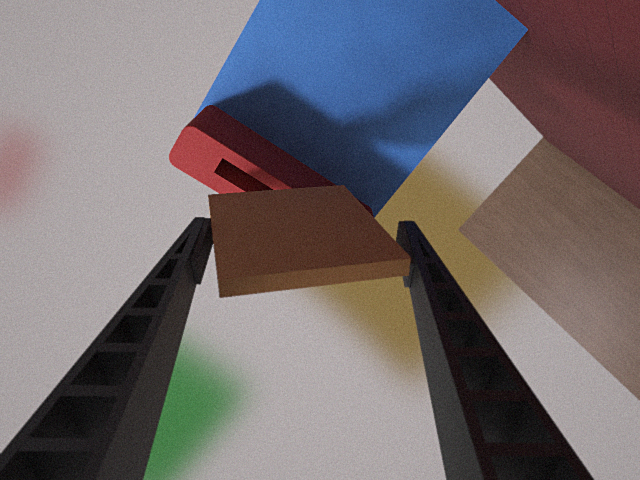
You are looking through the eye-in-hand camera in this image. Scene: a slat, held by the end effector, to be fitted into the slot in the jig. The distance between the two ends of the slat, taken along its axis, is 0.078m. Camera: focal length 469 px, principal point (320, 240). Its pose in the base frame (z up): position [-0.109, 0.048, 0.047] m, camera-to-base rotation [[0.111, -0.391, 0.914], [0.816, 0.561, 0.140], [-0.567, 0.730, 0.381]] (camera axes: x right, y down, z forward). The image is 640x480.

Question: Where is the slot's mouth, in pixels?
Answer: (276, 201)
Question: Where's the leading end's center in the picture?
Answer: (278, 196)
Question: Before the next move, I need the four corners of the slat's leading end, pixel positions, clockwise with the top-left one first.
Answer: (207, 194), (343, 184), (343, 198), (209, 208)
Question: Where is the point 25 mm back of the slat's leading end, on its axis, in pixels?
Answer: (288, 216)
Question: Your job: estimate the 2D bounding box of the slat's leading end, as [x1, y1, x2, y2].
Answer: [207, 184, 343, 208]
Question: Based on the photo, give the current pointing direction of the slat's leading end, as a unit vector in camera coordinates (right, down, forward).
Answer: [-0.25, -0.42, 0.87]
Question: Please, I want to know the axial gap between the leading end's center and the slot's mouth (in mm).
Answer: 10.0
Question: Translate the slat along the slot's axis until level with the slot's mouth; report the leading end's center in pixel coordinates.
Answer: (279, 188)
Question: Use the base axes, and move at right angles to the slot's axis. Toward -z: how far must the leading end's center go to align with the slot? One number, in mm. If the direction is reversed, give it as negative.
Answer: -6.5
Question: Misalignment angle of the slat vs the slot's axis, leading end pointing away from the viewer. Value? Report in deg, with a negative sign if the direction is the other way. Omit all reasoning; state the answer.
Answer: 5
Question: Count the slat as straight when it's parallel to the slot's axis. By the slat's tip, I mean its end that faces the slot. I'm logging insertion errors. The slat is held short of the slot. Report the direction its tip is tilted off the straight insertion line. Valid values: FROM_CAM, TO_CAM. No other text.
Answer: FROM_CAM
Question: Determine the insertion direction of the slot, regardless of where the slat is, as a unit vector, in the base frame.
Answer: [0.99, -0.14, 0.00]
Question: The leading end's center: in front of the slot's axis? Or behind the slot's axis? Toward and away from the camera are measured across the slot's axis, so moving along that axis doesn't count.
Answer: in front
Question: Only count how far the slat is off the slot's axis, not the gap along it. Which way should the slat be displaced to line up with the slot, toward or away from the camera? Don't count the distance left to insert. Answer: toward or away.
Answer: away
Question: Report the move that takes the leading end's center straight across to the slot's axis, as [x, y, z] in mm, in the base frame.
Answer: [0.3, 2.3, 6.5]
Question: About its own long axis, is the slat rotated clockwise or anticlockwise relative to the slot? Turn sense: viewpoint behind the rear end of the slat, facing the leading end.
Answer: anticlockwise
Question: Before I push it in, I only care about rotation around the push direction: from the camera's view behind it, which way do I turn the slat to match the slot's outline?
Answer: Clockwise
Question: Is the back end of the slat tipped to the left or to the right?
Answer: right
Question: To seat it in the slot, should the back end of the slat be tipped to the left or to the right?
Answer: left
